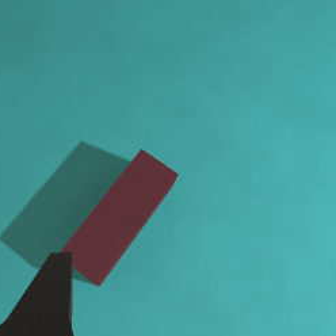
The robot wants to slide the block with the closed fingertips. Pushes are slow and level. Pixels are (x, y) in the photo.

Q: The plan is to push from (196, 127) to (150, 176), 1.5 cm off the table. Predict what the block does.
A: It slides along with almost no turn.
